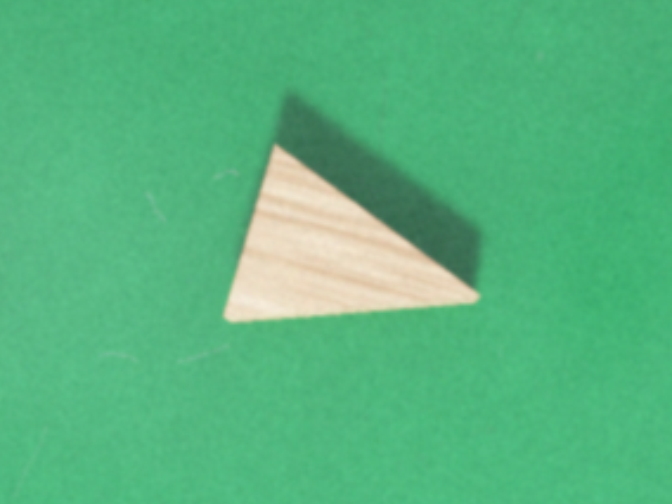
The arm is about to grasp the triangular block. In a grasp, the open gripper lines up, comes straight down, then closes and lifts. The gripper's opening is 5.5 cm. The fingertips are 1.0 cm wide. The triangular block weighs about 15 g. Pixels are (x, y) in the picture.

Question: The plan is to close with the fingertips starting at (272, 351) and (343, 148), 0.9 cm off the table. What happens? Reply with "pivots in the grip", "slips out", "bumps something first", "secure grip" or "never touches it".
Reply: secure grip
